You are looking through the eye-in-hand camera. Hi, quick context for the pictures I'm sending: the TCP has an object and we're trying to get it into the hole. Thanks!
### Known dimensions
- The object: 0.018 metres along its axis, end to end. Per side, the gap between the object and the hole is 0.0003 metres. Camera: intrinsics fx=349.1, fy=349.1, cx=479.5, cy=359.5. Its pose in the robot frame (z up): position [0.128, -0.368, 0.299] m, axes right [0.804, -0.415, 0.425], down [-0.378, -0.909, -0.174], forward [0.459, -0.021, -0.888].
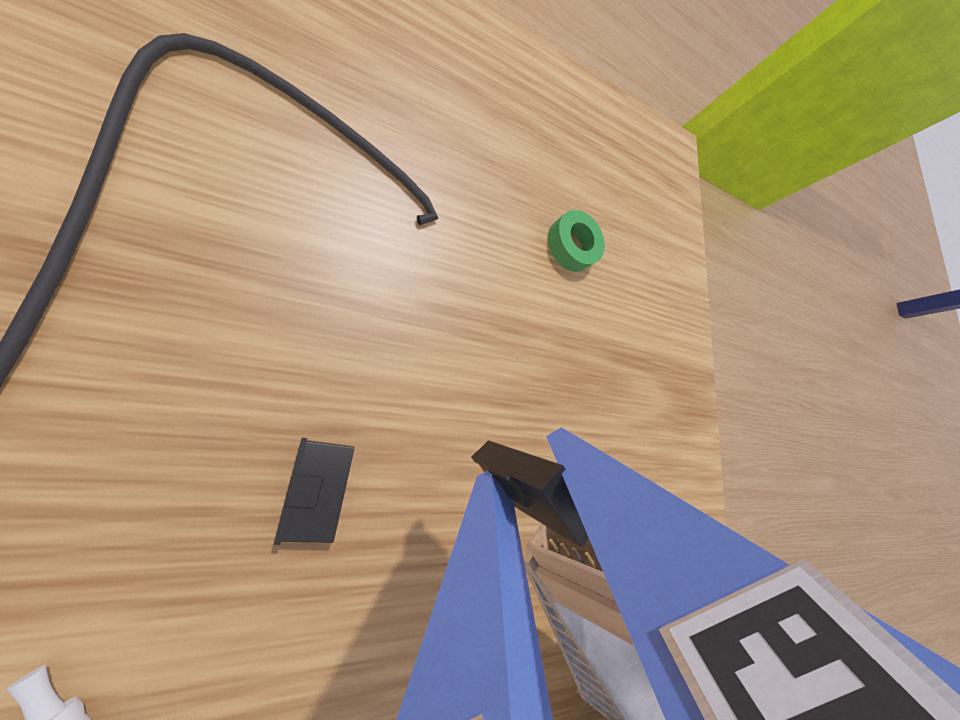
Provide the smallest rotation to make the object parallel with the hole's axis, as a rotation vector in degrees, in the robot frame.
[0, 0, -3]
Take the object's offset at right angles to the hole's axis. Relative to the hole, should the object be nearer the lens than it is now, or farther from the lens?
Nearer
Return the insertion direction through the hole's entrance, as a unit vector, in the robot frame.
[0.19, -0.98, -0.11]
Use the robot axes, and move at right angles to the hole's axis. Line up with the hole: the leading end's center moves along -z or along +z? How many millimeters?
6 mm +z
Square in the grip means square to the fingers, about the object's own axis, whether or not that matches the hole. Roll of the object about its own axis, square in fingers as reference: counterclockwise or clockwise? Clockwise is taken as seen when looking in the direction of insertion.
counterclockwise
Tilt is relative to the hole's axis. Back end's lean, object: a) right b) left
b
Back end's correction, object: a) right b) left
a
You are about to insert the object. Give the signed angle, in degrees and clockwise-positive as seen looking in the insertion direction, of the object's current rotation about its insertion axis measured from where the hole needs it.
+10°
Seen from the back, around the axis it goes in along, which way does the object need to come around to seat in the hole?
Counterclockwise
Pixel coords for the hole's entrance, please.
(583, 549)
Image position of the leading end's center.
(546, 512)
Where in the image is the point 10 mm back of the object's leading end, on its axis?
(526, 484)
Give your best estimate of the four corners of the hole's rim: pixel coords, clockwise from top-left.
(545, 522), (651, 557), (638, 586), (531, 542)
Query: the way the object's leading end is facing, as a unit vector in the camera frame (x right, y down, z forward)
[0.55, 0.81, 0.23]
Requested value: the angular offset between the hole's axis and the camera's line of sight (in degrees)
47
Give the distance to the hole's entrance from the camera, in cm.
10.4 cm
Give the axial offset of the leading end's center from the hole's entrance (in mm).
11
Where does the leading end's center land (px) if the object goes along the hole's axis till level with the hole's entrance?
(565, 542)
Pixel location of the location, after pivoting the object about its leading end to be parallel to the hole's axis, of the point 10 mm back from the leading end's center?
(527, 482)
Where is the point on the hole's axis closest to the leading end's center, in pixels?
(563, 516)
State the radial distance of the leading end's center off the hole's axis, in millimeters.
6
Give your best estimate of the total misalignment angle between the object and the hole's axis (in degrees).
3
